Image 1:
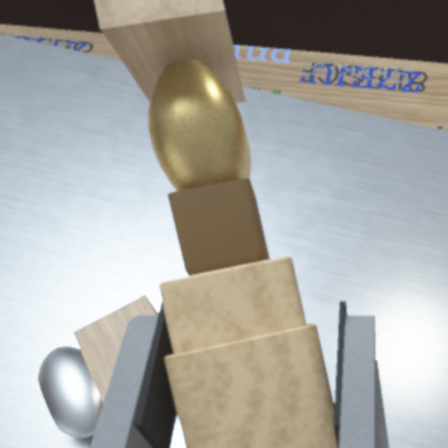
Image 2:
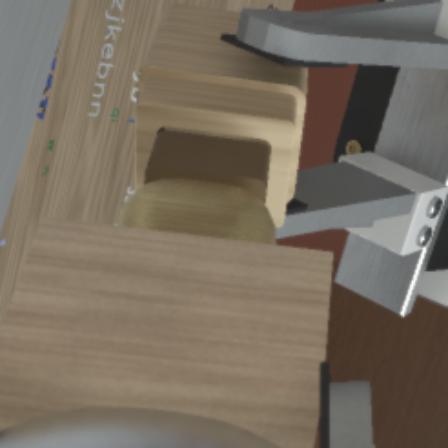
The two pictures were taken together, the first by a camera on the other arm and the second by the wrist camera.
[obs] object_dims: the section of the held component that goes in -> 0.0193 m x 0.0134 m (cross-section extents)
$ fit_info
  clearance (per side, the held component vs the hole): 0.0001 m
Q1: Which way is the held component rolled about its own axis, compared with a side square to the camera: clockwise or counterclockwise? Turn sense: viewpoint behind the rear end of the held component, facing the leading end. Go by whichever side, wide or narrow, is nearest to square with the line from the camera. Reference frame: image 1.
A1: Clockwise
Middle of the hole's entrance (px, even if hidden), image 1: (232, 274)
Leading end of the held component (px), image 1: (232, 271)
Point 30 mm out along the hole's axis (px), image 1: (194, 105)
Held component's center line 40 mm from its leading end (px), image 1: (180, 44)
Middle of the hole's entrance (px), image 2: (212, 169)
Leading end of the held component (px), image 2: (212, 170)
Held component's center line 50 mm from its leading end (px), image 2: (174, 349)
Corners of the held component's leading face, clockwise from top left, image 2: (159, 129), (268, 143), (261, 208), (158, 195)
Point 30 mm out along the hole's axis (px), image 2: (192, 263)
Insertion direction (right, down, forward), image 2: [0.00, -0.64, 0.77]
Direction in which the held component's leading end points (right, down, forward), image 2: [0.00, -0.65, 0.76]
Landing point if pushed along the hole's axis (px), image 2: (212, 168)
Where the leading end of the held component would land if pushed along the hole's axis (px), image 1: (233, 274)
